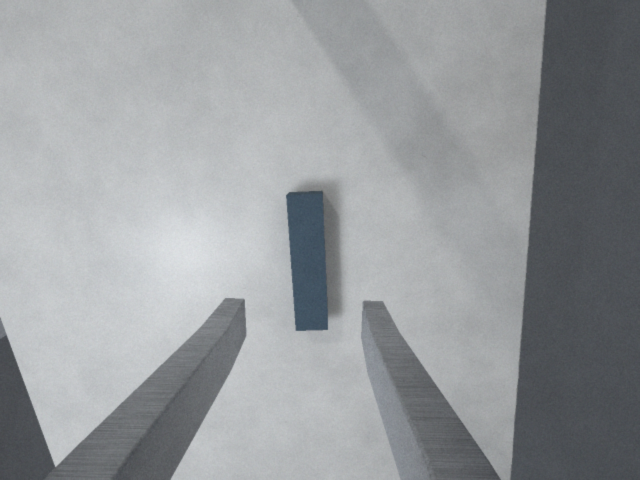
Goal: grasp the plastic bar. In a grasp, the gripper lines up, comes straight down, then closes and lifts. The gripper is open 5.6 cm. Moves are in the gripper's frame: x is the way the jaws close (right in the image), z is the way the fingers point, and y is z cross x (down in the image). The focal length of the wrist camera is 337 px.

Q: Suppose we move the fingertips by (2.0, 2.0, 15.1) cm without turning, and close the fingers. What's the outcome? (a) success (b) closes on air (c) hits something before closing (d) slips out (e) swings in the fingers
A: c
